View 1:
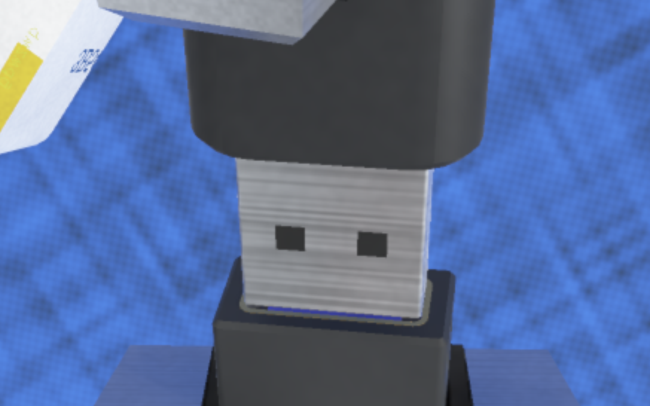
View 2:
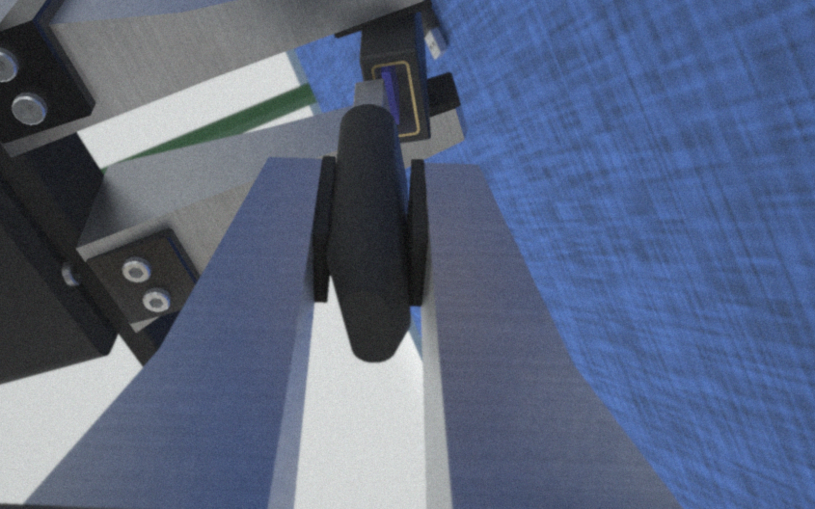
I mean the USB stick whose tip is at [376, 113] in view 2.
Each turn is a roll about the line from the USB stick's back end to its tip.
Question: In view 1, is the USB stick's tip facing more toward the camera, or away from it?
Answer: Away

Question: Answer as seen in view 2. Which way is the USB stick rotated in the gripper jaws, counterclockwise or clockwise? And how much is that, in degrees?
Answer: Counterclockwise, 11.9 degrees
